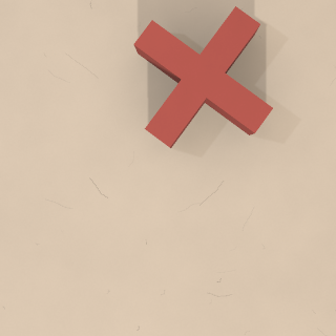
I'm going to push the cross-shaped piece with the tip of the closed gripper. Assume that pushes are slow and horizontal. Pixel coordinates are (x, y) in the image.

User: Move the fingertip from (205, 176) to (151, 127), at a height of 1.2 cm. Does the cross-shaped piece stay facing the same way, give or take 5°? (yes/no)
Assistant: no
